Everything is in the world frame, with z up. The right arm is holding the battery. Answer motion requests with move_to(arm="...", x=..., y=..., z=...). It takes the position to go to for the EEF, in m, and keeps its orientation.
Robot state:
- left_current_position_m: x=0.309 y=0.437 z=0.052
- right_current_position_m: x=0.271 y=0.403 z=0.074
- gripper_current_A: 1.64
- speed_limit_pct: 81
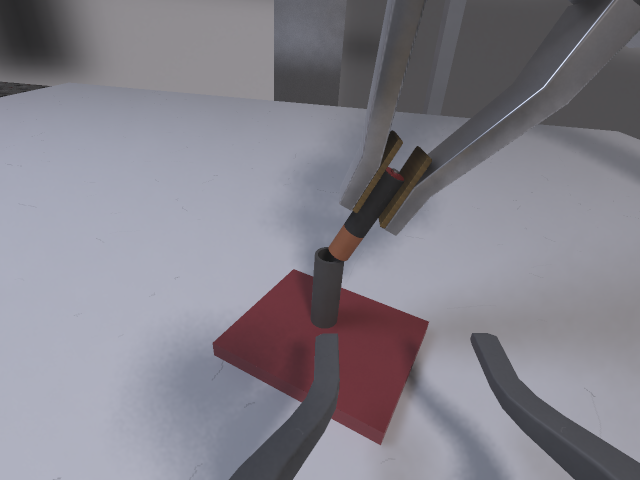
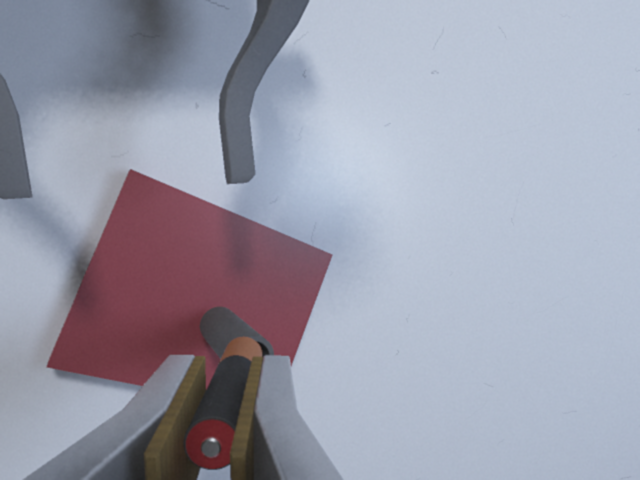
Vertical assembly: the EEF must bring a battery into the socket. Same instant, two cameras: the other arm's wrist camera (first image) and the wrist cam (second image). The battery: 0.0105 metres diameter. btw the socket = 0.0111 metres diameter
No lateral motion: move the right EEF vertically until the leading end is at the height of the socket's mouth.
move_to(arm="right", x=0.271, y=0.403, z=0.070)
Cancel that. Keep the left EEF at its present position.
move_to(arm="left", x=0.309, y=0.437, z=0.052)
